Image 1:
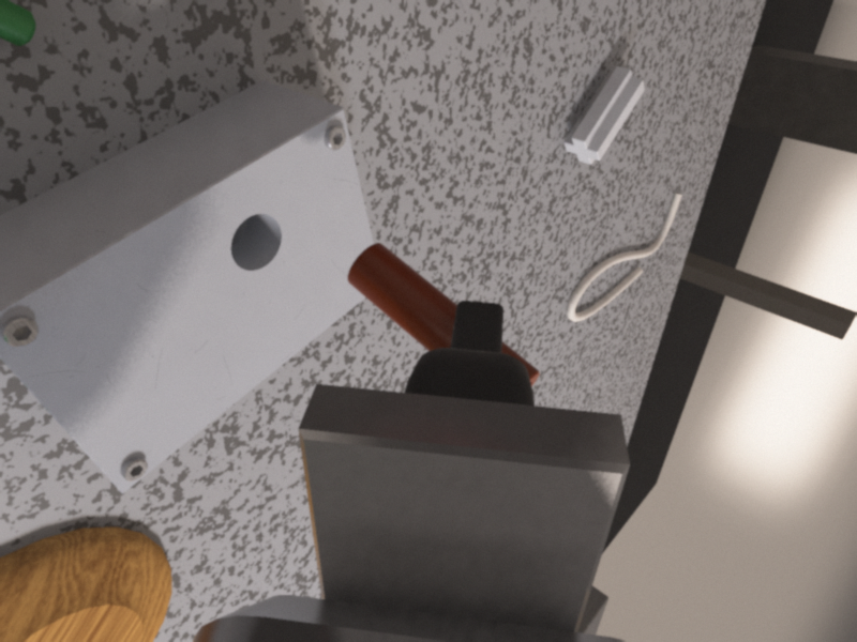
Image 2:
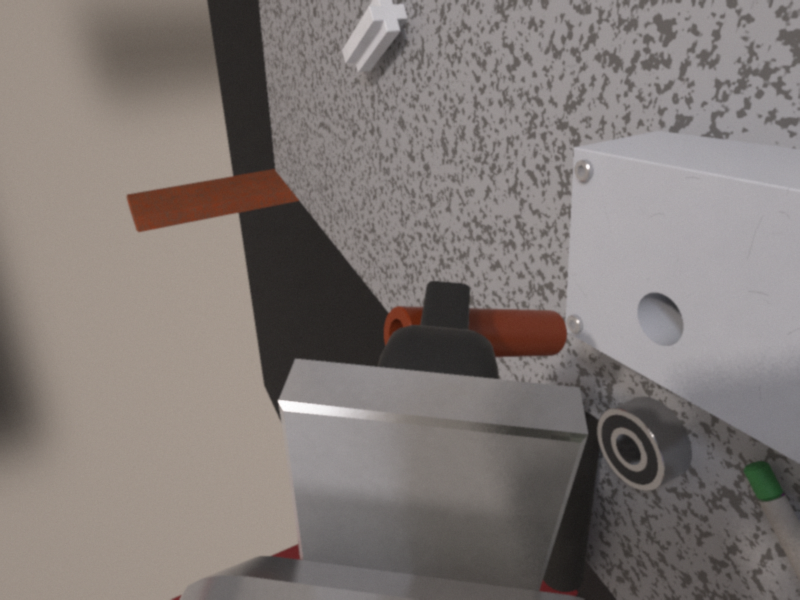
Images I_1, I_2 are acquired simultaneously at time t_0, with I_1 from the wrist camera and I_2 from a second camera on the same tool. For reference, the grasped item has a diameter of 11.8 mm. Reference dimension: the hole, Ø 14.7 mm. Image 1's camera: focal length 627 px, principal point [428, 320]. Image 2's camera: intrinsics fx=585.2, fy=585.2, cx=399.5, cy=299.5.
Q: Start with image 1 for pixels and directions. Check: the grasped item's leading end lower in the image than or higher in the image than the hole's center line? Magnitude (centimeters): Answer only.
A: 0.77 cm higher
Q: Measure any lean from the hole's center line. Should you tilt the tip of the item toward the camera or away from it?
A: away
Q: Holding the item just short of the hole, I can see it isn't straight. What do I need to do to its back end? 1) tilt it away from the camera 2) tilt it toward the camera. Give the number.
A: 2
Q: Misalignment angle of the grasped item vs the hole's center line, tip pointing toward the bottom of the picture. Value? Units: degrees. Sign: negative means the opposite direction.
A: -11
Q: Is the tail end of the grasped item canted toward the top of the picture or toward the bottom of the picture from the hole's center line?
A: down
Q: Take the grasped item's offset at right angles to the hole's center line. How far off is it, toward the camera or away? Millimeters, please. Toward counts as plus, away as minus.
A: -6.0 mm
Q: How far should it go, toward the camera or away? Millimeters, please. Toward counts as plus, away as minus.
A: +6.0 mm
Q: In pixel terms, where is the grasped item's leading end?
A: [366, 264]
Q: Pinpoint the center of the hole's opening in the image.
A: [257, 242]
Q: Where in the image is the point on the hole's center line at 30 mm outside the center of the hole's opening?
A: [339, 288]
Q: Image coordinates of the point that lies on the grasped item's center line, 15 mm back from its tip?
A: [413, 303]
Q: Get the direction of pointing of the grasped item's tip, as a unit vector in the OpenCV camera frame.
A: [-0.73, -0.61, 0.30]
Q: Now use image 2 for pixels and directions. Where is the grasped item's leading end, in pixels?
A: [549, 332]
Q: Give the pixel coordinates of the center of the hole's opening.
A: [659, 319]
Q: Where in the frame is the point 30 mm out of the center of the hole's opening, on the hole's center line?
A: [571, 352]
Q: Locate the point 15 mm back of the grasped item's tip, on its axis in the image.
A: [505, 333]
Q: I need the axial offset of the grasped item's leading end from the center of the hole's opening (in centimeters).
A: 2.86
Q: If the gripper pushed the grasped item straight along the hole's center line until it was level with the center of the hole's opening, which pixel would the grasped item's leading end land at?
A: [630, 304]
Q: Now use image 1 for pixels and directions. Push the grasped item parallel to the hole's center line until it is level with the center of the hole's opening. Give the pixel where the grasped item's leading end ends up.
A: [287, 224]
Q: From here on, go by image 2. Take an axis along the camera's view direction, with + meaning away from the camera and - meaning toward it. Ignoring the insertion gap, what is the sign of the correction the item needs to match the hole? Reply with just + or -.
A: -
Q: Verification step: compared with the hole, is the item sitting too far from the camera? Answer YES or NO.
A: YES
